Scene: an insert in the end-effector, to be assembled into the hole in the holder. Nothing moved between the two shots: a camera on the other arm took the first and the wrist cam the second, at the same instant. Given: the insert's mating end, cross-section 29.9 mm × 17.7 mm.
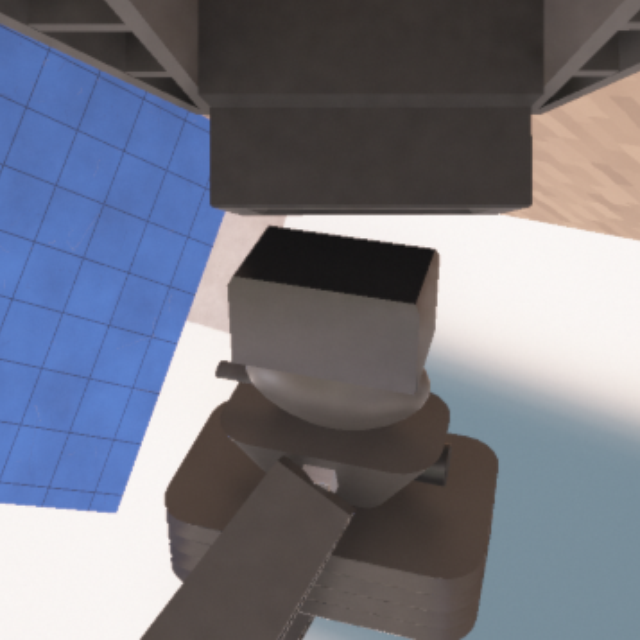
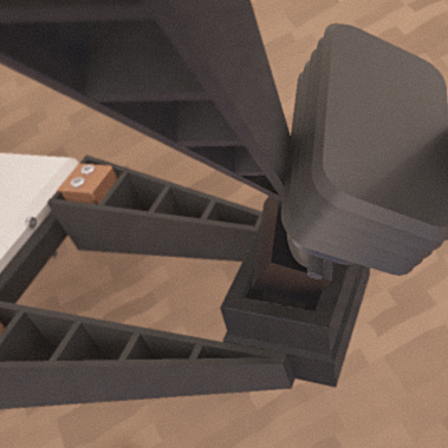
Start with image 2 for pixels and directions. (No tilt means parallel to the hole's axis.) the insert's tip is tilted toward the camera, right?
no
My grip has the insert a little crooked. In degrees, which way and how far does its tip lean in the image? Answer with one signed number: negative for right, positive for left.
27°
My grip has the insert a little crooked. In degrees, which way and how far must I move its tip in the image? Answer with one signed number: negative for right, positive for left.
-27°
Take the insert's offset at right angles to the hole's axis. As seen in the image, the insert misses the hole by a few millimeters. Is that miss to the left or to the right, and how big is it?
To the left, 3.5 mm
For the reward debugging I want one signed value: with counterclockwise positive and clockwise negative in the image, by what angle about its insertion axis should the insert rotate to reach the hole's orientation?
-14°
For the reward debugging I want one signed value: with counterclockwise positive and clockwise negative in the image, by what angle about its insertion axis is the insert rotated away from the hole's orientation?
14°
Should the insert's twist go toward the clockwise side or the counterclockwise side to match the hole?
clockwise
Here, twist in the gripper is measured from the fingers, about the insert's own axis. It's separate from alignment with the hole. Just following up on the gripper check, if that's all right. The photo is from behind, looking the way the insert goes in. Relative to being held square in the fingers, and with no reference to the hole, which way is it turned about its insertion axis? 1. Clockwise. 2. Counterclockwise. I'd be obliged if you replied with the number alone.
1
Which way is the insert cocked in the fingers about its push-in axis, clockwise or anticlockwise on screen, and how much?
clockwise, 2°
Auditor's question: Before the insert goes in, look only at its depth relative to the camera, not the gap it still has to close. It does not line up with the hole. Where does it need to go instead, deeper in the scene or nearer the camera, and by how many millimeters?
Deeper in the scene, 4.0 mm
